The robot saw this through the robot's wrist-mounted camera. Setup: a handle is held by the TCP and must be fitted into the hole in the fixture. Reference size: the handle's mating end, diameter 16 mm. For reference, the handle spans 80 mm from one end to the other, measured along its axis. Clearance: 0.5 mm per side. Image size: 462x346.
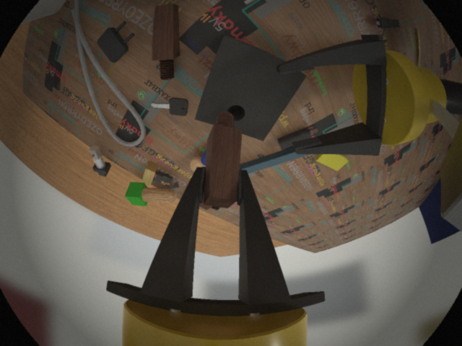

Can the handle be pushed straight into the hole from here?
No. Tilt the handle's rear end 10° towards the camera, pivoting on its tip. Move the handle 9.7 mm right and 2.9 mm towards the camera. Then push it straight in.
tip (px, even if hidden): (225, 117)
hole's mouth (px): (236, 113)
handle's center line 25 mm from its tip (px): (223, 137)
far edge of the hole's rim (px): (235, 120)
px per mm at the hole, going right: 1.1
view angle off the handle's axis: 41°
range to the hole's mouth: 15.2 cm
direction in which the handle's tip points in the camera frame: [0.03, -0.87, 0.50]
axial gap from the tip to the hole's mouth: 4.1 mm
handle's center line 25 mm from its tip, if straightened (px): (224, 133)
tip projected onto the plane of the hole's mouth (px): (225, 115)
